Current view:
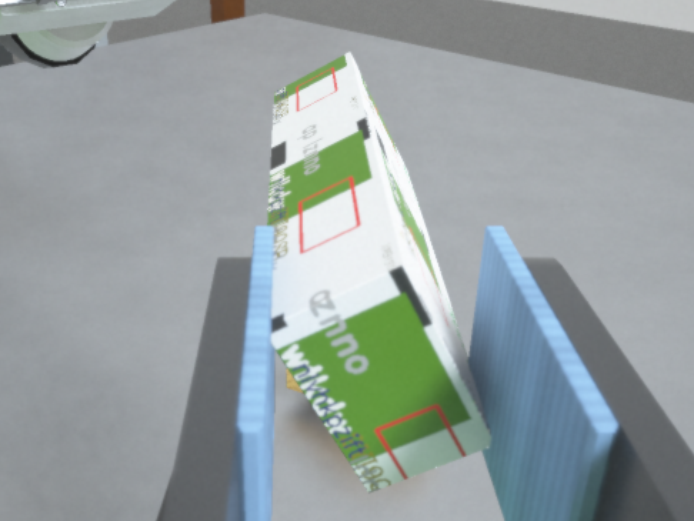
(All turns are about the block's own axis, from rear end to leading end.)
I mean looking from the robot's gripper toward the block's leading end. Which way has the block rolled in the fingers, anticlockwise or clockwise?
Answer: Anticlockwise
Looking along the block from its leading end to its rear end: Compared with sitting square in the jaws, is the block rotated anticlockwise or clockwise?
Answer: Clockwise
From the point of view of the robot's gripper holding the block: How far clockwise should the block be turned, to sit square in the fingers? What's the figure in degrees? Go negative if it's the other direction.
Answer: 28
